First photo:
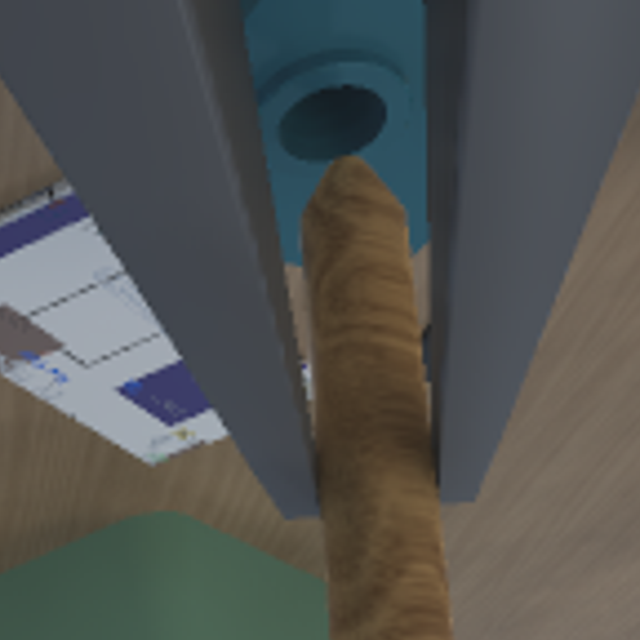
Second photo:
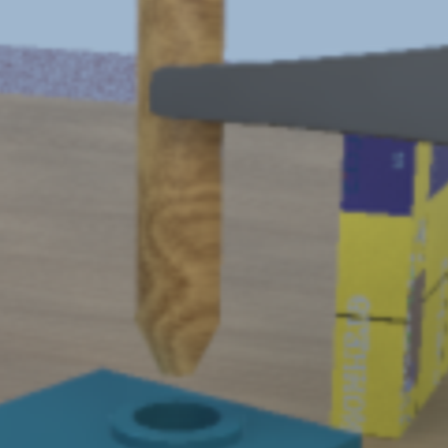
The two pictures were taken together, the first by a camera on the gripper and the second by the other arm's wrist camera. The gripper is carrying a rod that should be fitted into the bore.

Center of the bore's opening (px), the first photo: (332, 125)
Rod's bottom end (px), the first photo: (347, 168)
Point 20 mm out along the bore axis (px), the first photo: (373, 253)
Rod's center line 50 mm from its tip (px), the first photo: (382, 540)
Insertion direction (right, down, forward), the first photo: [-0.27, -0.88, 0.39]
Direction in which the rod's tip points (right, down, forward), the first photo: [-0.10, -0.91, 0.40]
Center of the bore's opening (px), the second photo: (177, 416)
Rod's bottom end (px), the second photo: (177, 374)
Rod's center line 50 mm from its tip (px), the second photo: (180, 37)
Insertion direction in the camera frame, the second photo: [-0.01, 0.89, 0.45]
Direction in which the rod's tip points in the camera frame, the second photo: [-0.01, 0.96, 0.28]
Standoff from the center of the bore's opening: 7.0 mm
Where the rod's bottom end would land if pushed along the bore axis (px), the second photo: (177, 416)
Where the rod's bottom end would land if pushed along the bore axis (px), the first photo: (333, 124)
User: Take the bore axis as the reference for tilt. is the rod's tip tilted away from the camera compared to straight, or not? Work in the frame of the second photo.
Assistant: no
